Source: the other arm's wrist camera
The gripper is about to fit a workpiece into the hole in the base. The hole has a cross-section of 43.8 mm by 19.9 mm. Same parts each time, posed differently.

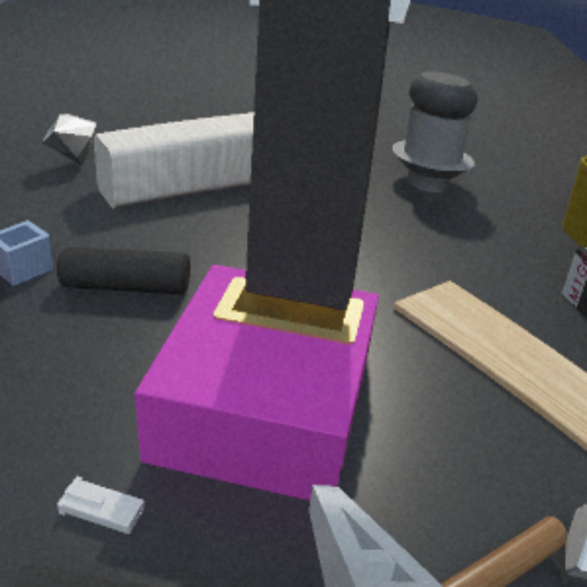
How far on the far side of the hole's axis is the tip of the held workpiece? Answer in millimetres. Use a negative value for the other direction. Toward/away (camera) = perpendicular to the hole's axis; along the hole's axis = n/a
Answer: -1.0

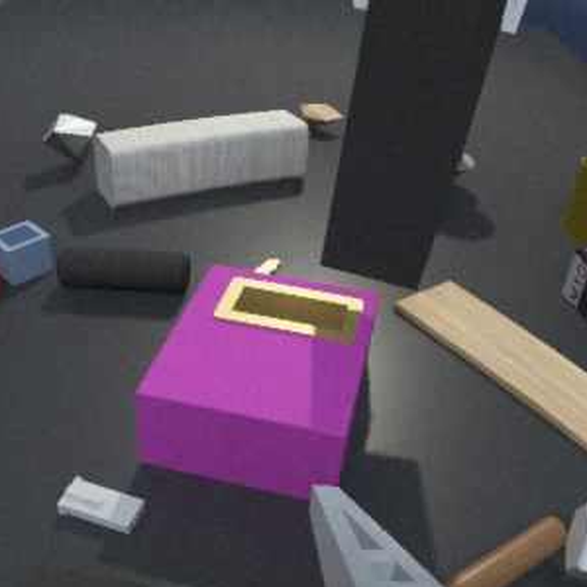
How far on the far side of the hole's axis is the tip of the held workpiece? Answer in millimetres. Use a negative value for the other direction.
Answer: +17.2

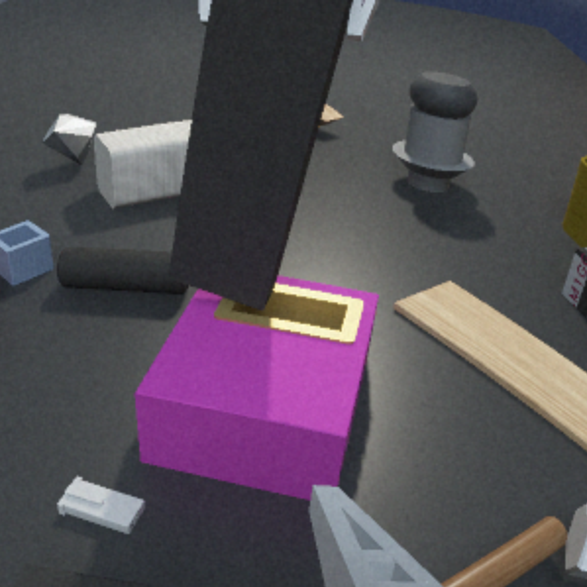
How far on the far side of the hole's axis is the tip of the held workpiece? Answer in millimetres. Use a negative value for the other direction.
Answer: +6.4
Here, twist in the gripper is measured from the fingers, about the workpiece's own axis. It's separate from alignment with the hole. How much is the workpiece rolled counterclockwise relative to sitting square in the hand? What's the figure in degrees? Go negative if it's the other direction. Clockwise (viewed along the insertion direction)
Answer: -2.6

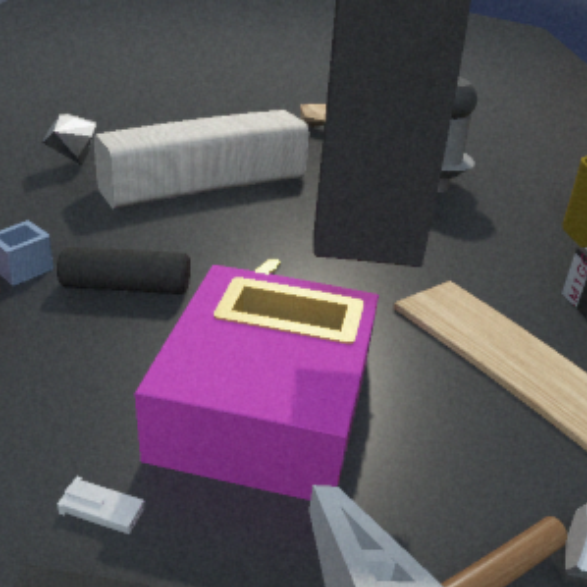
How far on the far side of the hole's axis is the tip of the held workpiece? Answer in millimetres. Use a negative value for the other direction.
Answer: -0.7

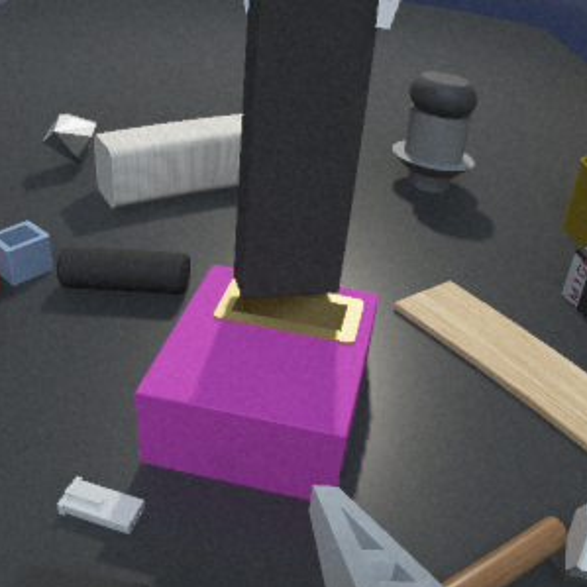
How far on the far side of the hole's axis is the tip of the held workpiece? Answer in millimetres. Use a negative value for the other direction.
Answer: +9.5

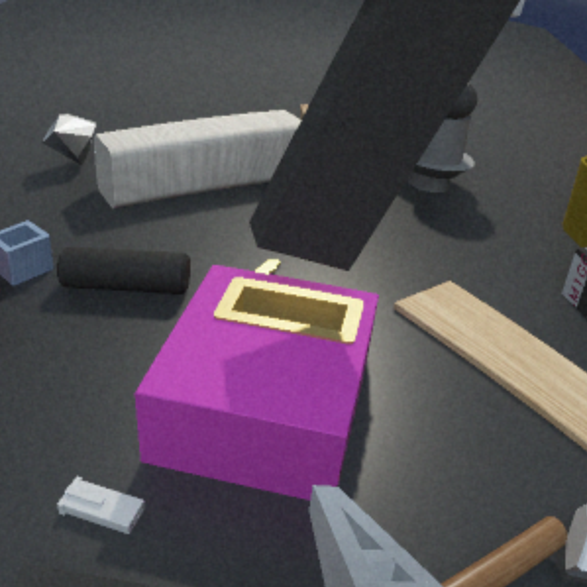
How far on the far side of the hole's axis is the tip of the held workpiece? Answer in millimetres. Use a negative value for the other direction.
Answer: +6.1

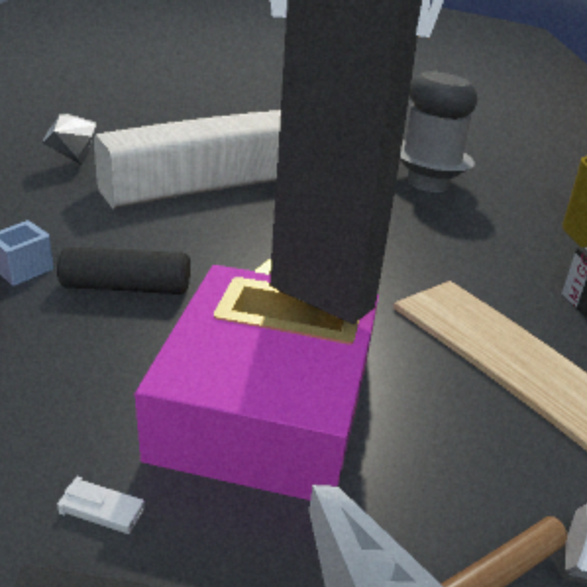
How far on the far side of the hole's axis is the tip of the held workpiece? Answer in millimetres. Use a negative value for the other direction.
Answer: +2.2
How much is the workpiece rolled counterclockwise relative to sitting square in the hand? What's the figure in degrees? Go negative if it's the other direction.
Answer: -23.1

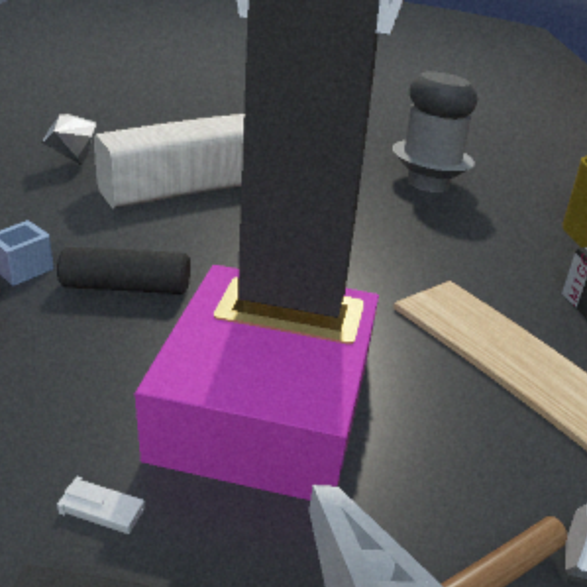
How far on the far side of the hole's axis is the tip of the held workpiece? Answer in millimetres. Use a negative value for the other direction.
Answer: 0.0
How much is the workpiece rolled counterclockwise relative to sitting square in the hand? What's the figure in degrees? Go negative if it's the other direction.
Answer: 0.0
